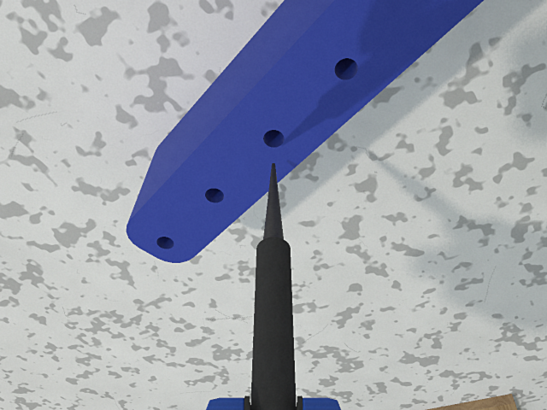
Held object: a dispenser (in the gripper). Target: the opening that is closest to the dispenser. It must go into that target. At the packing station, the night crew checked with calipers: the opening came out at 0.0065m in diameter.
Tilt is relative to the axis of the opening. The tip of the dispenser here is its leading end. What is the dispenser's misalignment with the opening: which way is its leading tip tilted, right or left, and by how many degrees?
Left, 2 degrees
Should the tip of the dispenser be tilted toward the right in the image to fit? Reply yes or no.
yes
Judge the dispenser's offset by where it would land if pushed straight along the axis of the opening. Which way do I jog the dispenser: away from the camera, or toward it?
toward
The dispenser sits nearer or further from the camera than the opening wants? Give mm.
Further, 4.5 mm.
